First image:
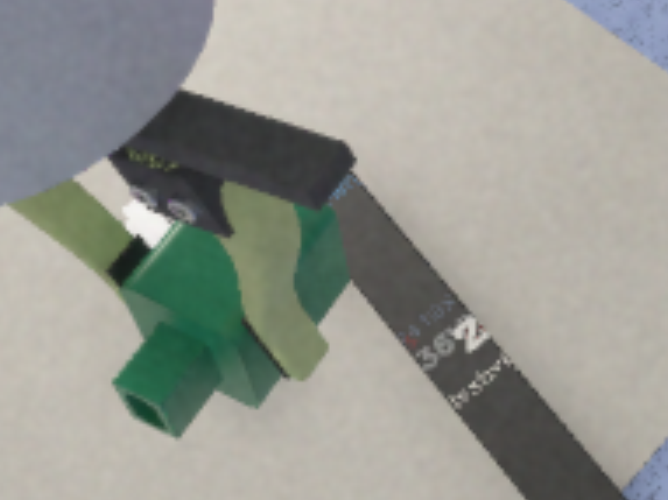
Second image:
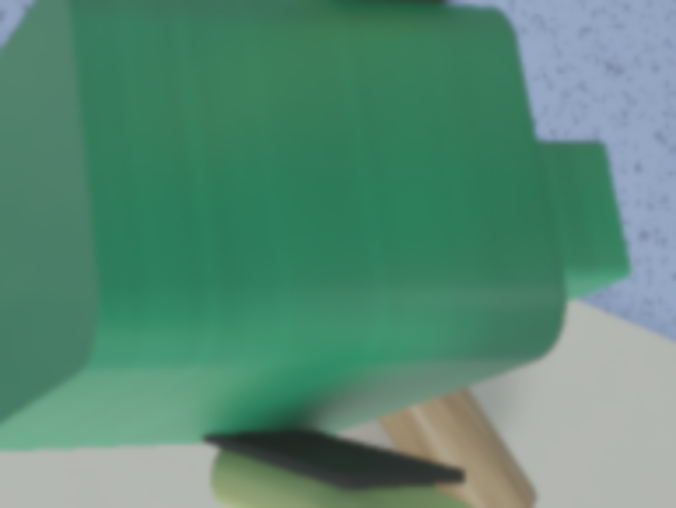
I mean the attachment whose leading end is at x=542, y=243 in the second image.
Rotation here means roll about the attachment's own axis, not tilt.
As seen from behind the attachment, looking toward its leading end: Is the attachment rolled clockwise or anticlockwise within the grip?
Anticlockwise
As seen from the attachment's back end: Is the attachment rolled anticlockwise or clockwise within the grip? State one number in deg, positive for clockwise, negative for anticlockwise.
-17
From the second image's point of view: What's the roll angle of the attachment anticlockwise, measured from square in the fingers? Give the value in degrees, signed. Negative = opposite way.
17
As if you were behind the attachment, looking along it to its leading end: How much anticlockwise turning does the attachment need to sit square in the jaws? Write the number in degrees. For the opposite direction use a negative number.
-17
